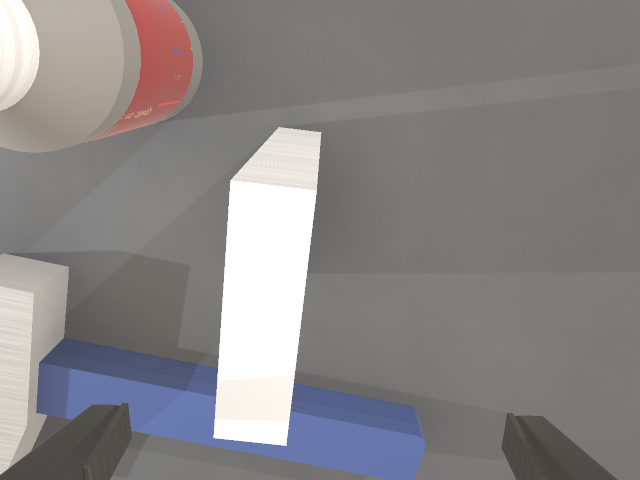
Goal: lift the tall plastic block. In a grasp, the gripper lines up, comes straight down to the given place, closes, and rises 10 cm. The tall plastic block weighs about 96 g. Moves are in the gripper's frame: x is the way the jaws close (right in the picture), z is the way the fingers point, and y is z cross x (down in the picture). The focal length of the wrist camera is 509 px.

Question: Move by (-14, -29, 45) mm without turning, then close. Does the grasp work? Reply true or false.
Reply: true

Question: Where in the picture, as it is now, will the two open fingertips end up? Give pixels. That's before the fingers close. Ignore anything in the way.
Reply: (128, 226) and (412, 233)

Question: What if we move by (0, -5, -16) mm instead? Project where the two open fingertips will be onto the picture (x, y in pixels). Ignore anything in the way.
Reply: (96, 452) and (536, 464)

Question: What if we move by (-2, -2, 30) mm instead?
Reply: (161, 340) and (458, 348)
